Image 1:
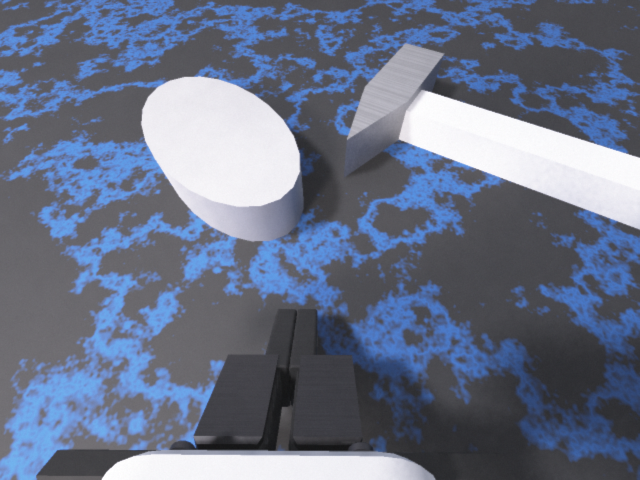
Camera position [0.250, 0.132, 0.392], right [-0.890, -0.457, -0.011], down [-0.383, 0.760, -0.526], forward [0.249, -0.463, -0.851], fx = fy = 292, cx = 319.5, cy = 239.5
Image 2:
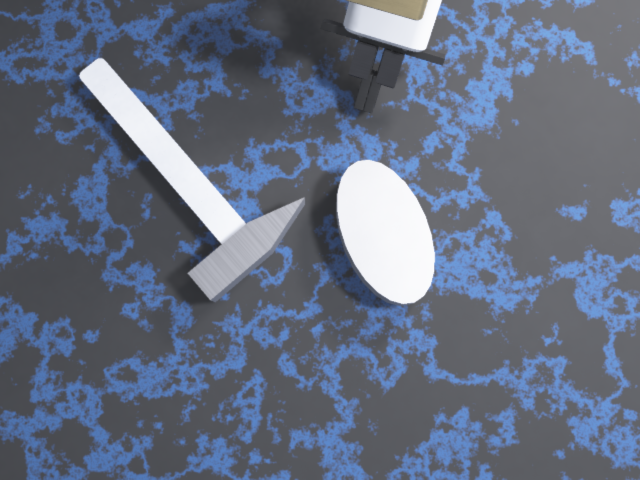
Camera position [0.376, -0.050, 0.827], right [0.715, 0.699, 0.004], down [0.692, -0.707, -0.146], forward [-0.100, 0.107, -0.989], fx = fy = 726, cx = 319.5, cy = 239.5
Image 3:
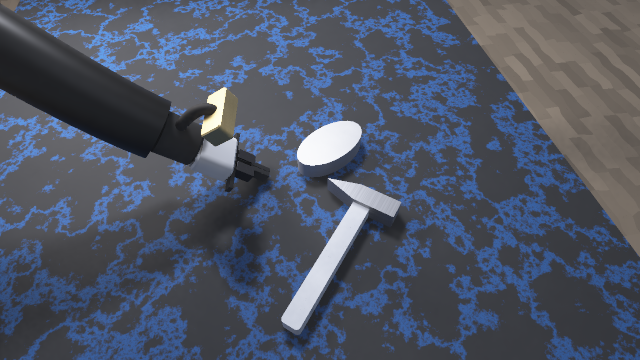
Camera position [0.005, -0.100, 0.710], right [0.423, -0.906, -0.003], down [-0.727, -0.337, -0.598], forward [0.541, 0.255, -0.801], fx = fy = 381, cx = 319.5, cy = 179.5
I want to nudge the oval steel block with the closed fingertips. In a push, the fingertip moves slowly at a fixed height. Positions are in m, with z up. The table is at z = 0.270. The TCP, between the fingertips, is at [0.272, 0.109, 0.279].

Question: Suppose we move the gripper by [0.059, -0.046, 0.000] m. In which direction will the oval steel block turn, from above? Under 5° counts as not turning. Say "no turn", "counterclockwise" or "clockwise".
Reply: no turn
